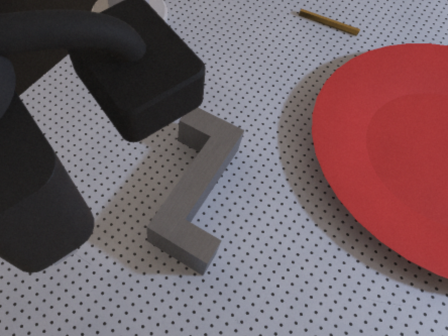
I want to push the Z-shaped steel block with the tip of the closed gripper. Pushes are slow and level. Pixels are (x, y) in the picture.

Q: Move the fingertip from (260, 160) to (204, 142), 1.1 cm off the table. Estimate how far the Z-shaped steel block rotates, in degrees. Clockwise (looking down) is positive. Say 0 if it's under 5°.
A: -26
